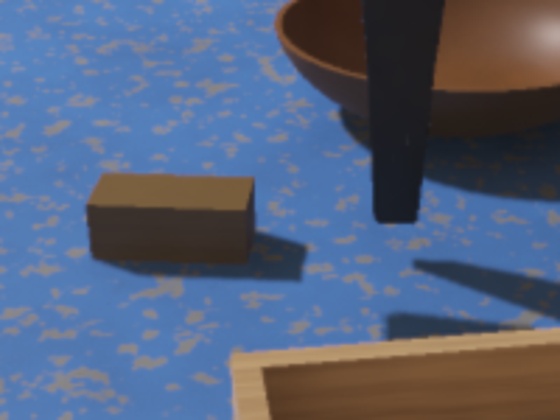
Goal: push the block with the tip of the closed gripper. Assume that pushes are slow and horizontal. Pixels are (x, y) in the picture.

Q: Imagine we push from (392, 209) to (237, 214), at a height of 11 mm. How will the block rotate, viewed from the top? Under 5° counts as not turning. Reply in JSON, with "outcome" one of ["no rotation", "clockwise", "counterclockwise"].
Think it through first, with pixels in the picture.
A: In the picture, it goes mostly left.
The center of mass is at (173, 217).
The push's line passes through the center of mass.
Pushing left, through the center of mass, slides it with almost no turn.
Answer: {"outcome": "no rotation"}
